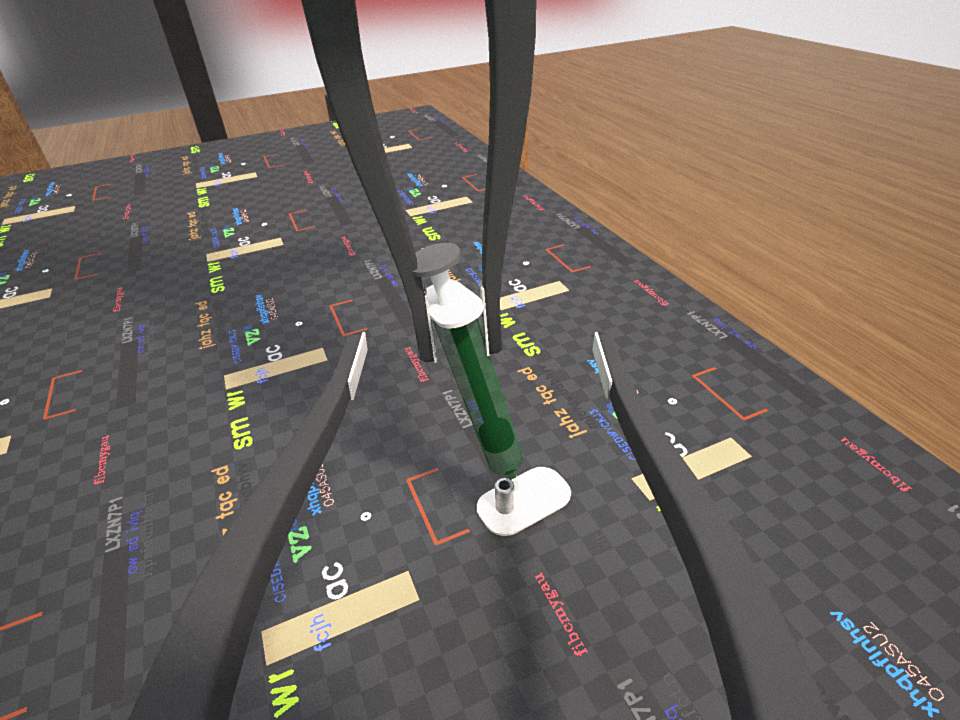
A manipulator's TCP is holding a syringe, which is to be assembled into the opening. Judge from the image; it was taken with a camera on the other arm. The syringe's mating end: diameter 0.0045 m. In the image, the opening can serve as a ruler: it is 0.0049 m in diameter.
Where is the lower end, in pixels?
(515, 487)

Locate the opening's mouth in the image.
(504, 485)

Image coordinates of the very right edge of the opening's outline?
(510, 485)

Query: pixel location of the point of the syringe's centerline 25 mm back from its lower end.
(499, 444)

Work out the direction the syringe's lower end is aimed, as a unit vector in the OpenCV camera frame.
[0.26, 0.76, 0.60]

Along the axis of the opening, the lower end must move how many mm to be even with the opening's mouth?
2 mm

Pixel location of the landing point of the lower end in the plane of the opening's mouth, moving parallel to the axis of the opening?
(515, 491)

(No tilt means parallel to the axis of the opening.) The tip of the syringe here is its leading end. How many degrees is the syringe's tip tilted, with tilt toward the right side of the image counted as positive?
13°

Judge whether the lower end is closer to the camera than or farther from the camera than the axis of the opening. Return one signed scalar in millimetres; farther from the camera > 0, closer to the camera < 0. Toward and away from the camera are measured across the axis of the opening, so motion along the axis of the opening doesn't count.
-3

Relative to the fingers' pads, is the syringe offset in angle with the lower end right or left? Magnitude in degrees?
11 deg right
